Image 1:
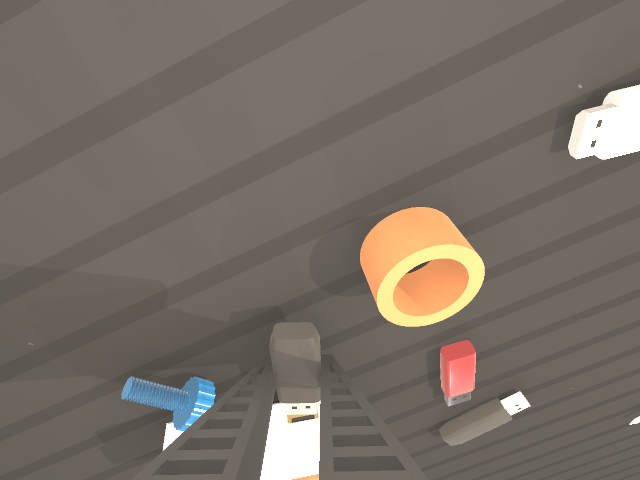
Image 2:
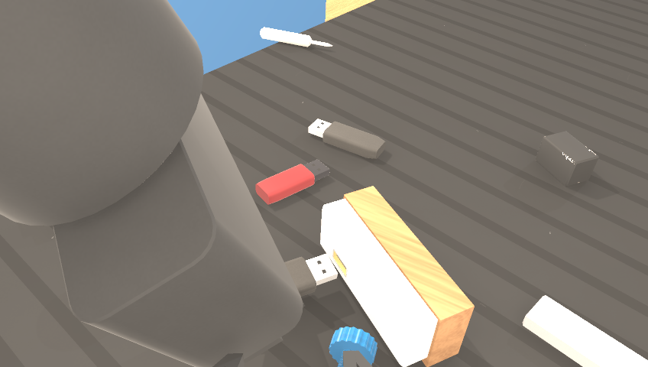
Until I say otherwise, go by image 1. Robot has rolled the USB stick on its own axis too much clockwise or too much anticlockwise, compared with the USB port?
clockwise
